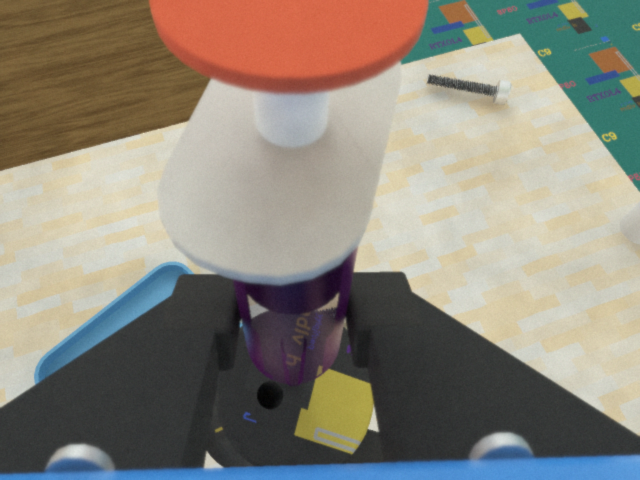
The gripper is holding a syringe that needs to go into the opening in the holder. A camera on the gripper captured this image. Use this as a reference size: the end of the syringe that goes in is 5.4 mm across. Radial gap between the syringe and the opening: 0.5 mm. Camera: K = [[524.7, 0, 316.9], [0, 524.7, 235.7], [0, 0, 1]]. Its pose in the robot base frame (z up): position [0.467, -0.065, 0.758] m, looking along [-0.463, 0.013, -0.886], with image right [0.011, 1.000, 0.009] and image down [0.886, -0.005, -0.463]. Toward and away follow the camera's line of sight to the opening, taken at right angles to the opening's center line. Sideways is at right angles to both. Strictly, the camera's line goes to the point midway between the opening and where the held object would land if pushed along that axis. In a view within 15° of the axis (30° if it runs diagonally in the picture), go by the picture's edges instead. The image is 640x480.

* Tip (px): [293, 377]
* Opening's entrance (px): [270, 395]
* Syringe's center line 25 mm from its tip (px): [293, 337]
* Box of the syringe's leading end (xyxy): [284, 368, 302, 386]
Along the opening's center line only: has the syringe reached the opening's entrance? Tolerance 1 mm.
Yes
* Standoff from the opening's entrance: 0.9 mm
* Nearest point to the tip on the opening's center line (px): [271, 394]
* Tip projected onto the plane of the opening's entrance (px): [292, 378]
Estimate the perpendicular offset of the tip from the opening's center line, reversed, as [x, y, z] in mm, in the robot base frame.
[4.2, -5.2, 1.5]
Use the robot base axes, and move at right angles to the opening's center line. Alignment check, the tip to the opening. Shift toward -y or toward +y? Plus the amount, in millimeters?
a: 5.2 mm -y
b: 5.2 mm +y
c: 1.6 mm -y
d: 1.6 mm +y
a
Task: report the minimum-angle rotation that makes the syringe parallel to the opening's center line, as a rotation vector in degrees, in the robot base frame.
[-17, 8, -2]
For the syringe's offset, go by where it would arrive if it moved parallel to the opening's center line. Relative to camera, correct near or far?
Near
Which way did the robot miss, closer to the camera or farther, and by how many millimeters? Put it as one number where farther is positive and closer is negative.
+6.8 mm
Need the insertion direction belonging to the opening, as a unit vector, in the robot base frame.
[-0.05, -0.32, -0.95]
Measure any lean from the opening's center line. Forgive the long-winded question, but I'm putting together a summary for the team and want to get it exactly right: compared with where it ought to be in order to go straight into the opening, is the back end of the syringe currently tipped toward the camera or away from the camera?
Toward
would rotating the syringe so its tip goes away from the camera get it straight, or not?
no
